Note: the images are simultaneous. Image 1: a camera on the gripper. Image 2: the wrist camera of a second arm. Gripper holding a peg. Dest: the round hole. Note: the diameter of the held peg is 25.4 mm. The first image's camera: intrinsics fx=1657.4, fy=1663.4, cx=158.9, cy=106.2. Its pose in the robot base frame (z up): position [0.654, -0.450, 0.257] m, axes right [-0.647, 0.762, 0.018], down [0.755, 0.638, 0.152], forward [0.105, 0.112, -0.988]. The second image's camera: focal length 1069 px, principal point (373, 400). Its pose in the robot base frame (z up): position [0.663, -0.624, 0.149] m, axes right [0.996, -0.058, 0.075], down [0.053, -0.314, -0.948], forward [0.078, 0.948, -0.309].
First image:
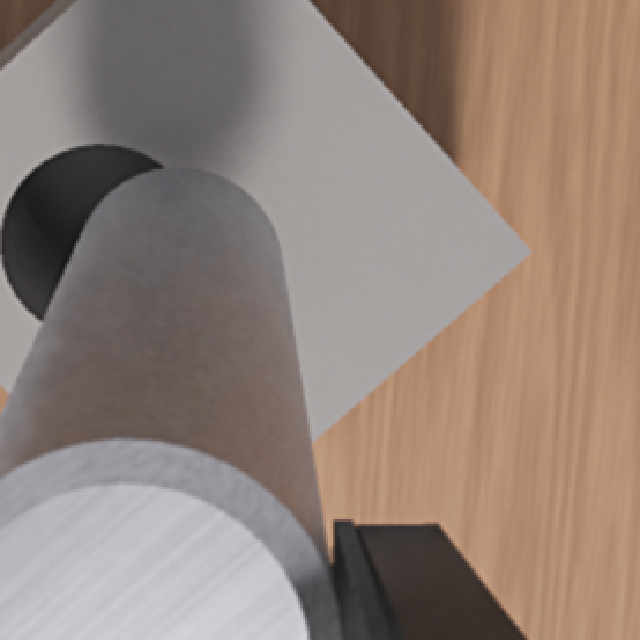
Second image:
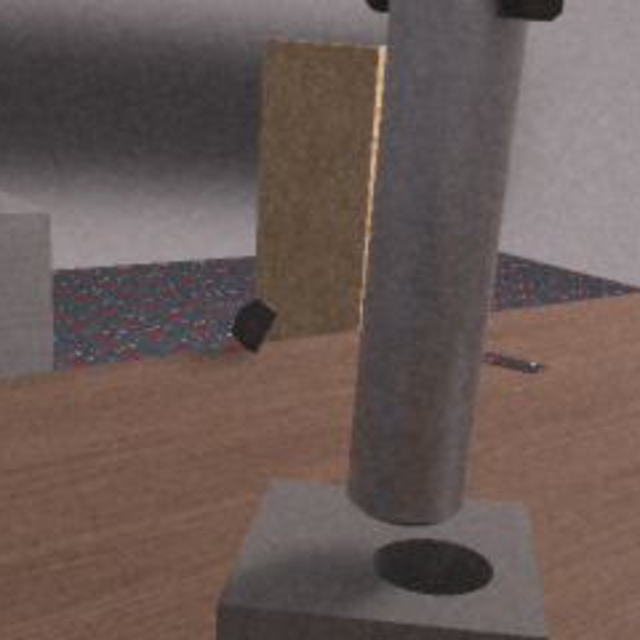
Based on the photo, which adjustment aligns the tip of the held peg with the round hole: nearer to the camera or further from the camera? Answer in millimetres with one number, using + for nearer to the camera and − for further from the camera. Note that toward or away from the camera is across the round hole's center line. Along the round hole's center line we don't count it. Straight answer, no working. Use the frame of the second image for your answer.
+7
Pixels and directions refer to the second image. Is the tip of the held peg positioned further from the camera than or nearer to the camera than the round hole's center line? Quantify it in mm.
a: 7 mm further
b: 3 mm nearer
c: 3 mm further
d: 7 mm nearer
a
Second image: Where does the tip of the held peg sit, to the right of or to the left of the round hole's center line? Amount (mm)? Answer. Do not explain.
7 mm left
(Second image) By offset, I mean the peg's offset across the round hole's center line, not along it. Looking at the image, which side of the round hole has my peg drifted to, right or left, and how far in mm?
Left, 7 mm
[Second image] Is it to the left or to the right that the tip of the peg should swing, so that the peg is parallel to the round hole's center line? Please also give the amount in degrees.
1° right
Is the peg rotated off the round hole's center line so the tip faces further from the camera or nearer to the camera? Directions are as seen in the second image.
Further
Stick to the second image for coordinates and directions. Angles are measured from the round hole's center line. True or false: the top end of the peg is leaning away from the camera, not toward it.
False
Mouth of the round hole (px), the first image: (100, 243)
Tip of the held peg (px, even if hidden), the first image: (179, 266)
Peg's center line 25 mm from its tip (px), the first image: (173, 316)
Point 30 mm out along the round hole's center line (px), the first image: (95, 306)
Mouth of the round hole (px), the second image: (432, 565)
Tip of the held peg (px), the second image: (404, 502)
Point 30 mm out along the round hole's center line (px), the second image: (445, 432)
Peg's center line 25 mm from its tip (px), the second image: (416, 395)
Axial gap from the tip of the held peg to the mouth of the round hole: 11 mm
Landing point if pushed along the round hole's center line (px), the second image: (400, 548)
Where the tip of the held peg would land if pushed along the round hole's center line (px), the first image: (177, 246)
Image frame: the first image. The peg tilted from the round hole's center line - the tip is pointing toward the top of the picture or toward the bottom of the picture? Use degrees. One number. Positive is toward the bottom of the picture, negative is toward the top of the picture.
+2
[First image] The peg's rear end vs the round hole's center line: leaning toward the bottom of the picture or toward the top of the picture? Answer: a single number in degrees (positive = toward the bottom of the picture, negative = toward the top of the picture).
-2
